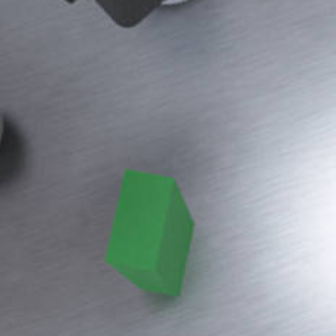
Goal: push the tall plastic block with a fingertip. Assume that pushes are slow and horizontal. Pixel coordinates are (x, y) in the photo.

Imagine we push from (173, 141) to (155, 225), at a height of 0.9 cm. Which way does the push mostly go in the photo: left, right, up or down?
down

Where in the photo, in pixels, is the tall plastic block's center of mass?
(155, 240)

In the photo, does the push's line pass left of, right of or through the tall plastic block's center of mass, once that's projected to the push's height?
Left of it

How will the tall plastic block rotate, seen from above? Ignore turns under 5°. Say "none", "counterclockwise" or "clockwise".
counterclockwise
